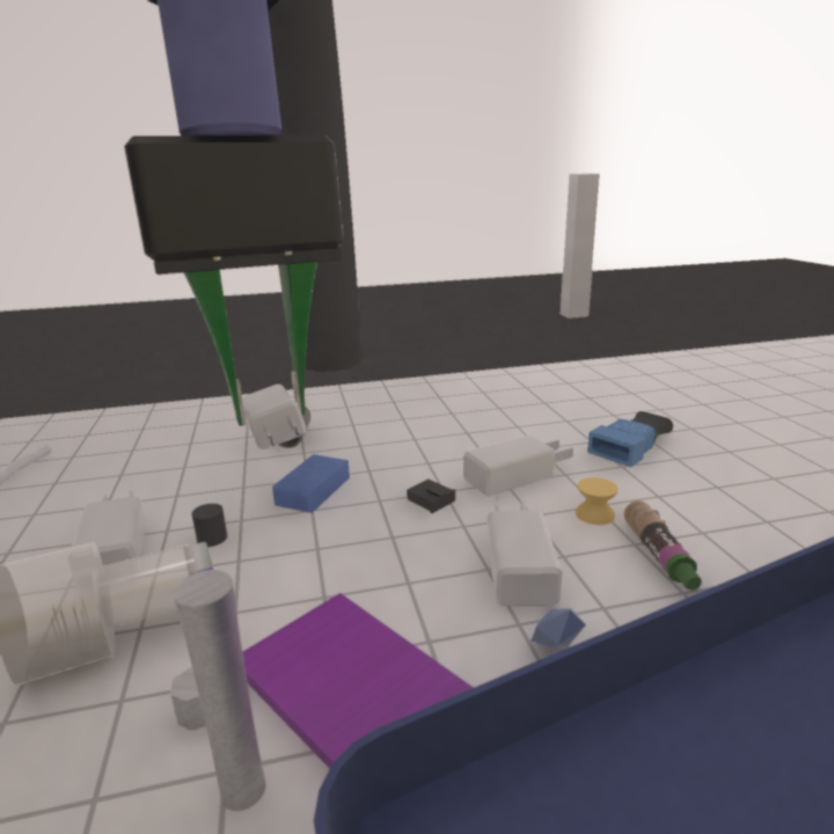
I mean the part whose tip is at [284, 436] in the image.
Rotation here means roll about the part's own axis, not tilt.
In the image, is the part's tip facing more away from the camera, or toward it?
Toward

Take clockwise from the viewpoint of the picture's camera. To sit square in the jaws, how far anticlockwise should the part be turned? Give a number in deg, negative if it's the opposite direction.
-12

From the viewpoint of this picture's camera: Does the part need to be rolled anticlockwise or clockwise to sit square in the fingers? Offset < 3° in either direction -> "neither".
Clockwise
